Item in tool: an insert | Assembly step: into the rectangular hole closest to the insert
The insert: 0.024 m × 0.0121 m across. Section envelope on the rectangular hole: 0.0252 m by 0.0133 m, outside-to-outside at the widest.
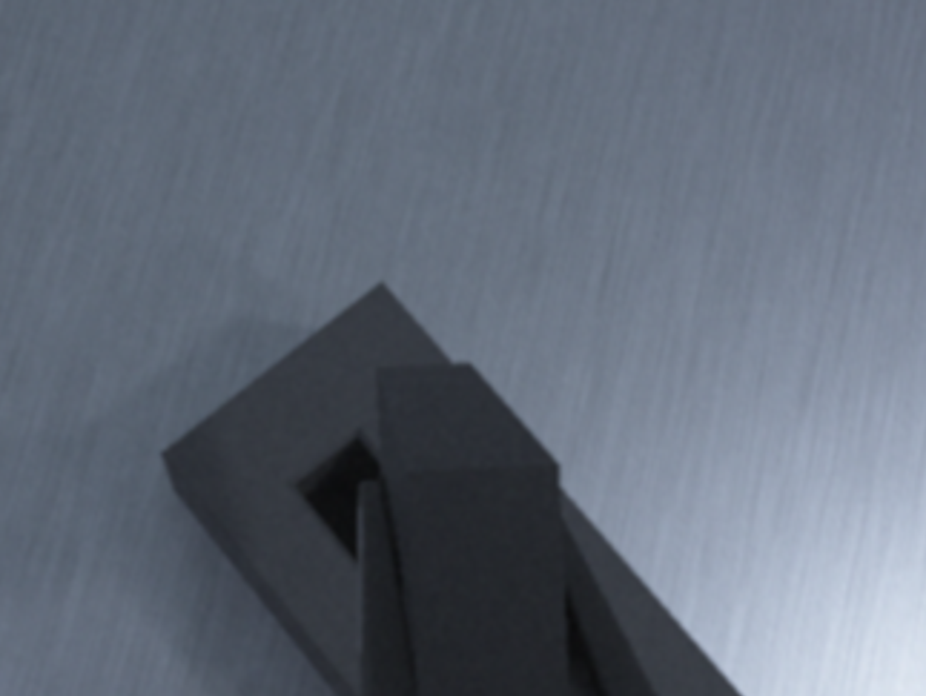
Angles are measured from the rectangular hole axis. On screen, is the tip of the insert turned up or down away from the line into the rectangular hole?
up

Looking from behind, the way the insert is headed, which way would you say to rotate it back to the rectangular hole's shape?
Counterclockwise.

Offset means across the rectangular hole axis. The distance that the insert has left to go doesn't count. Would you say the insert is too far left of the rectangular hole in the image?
No

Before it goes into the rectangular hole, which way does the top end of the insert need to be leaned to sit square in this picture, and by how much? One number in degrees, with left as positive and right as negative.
-3°

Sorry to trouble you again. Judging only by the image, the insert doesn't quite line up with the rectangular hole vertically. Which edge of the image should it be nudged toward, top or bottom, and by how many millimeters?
Bottom, 1 mm

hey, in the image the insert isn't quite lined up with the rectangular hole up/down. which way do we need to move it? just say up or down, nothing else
down
